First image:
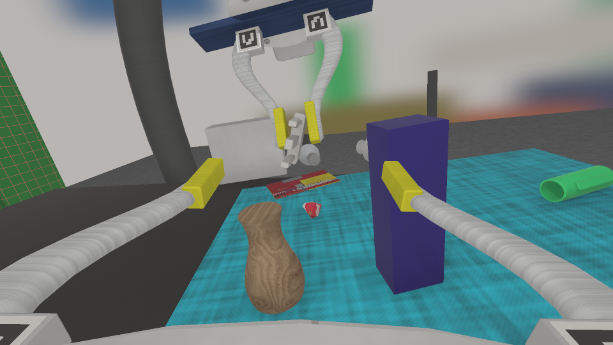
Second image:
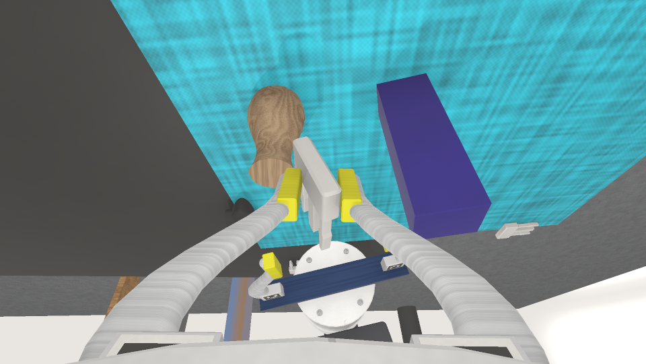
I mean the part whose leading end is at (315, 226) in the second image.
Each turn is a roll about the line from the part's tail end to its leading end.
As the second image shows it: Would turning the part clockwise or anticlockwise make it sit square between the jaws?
clockwise

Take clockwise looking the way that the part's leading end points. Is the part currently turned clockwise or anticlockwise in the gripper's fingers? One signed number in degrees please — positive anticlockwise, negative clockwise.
23

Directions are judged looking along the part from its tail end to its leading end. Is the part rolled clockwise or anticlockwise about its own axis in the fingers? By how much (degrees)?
anticlockwise, 23 deg
